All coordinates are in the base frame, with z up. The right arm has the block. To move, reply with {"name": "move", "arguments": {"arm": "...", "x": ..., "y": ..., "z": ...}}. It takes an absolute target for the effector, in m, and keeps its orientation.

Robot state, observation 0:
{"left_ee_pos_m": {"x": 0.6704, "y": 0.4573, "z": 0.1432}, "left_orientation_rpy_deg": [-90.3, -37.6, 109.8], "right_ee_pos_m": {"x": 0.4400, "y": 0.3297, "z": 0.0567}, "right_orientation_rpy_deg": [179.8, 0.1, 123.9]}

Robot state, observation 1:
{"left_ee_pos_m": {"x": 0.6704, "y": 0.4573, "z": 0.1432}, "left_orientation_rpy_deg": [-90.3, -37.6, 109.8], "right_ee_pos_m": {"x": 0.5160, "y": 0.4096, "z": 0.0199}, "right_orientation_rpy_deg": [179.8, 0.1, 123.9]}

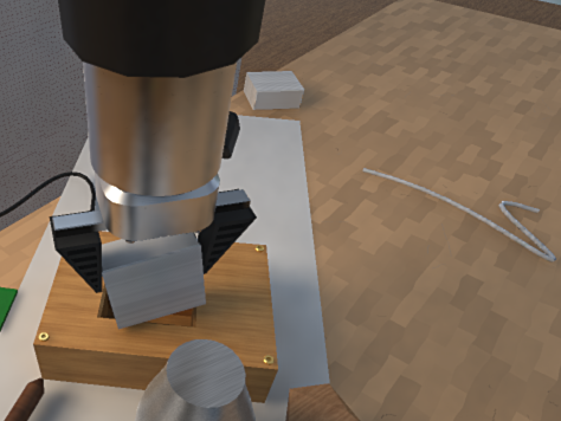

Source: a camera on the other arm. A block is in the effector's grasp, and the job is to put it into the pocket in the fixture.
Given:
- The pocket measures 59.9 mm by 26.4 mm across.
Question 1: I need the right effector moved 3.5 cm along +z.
{"name": "move", "arguments": {"arm": "right", "x": 0.5160, "y": 0.4096, "z": 0.0549}}
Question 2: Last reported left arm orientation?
[-90.3, -37.6, 109.8]
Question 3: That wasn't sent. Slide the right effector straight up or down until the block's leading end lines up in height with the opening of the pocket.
{"name": "move", "arguments": {"arm": "right", "x": 0.5160, "y": 0.4096, "z": 0.0136}}
